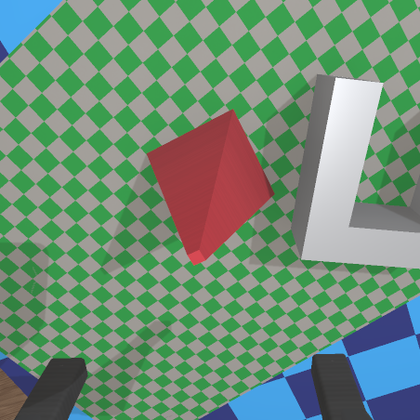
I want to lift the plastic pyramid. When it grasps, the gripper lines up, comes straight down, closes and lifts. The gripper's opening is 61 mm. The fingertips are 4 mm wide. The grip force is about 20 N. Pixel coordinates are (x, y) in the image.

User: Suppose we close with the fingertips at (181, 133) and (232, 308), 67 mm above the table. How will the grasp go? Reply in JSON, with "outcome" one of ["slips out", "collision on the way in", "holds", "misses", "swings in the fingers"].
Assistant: {"outcome": "holds"}
